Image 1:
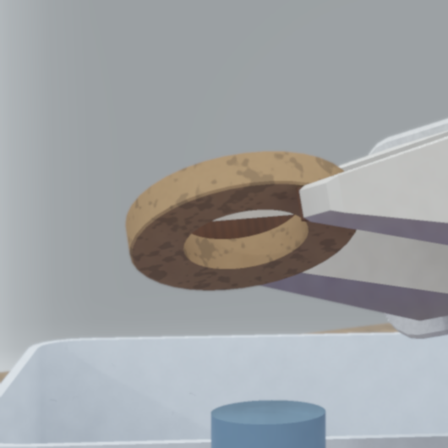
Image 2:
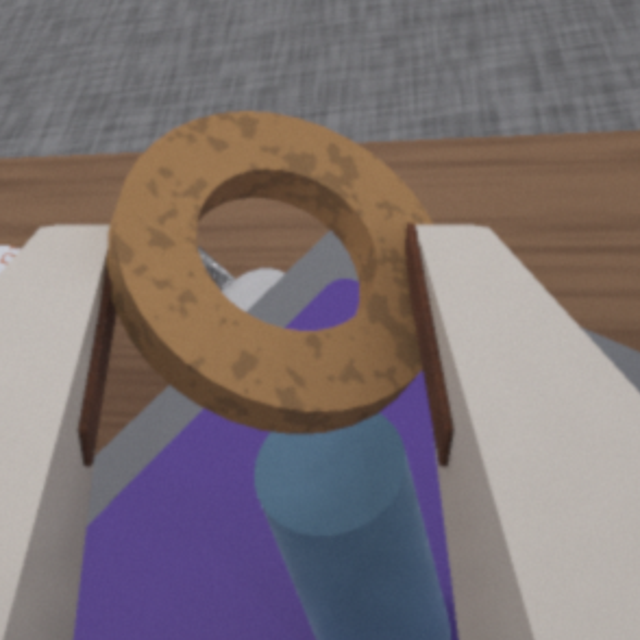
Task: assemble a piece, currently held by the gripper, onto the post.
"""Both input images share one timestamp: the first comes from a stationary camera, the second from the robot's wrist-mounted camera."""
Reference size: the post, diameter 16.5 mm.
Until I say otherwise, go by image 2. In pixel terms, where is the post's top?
[328, 464]

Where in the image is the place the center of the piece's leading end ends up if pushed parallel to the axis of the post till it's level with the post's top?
[325, 434]

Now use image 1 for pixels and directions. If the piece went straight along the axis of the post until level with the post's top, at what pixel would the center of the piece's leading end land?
[247, 416]

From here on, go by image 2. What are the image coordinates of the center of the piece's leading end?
[273, 273]

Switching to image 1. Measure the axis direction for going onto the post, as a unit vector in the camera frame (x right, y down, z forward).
[0.00, 1.00, 0.07]

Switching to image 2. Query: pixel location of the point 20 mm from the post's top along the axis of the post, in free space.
[287, 339]

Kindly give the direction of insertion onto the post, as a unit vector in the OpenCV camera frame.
[0.24, 0.79, 0.56]

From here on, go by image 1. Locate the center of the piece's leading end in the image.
[246, 240]

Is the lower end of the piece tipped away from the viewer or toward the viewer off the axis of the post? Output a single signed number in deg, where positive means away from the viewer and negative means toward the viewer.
-32

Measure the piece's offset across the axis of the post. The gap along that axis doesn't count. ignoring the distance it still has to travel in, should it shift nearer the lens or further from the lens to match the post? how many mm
further from the lens, 2.6 mm

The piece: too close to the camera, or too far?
Too close

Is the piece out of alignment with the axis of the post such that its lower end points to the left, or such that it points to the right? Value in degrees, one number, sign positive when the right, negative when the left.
9

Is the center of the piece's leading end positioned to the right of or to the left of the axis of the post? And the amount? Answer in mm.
2.9 mm left

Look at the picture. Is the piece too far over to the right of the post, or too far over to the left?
left

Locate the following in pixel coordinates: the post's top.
[268, 411]

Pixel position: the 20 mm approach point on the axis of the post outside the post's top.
[267, 273]

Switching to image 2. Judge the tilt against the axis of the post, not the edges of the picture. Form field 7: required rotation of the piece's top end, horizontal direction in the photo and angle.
Left, 27°

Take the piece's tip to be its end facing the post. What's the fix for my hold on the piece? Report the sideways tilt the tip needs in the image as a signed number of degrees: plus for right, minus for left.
27°
